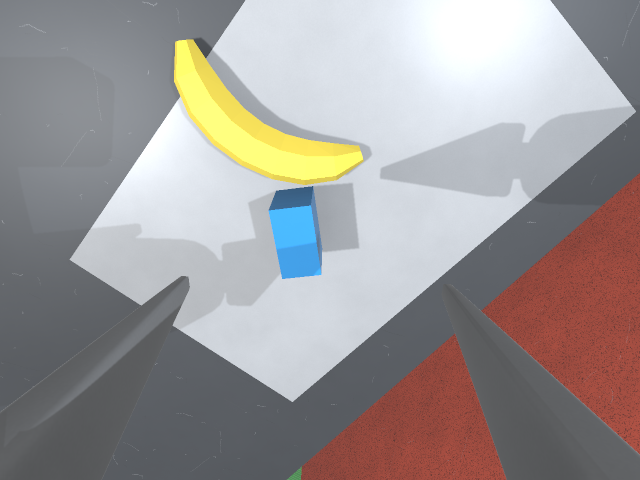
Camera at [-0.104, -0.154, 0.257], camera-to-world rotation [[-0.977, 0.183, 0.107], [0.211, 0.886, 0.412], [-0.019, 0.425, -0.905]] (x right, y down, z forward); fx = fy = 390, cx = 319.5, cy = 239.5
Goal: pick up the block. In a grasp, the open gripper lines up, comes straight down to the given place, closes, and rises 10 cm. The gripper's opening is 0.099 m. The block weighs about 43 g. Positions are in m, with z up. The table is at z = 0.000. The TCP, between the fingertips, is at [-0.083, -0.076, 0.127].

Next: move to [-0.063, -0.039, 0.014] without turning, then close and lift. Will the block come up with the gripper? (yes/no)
yes

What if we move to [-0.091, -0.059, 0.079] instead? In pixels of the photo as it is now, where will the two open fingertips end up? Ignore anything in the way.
[244, 258] and [436, 264]

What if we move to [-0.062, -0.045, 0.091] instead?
[196, 302] and [388, 308]

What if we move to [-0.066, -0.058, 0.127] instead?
[167, 325] and [406, 332]

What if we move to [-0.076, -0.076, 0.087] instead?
[202, 241] and [405, 246]

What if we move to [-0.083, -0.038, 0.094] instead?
[236, 309] and [431, 315]

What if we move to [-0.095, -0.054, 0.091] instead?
[250, 276] and [451, 282]

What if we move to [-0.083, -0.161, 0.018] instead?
[199, 50] and [377, 55]
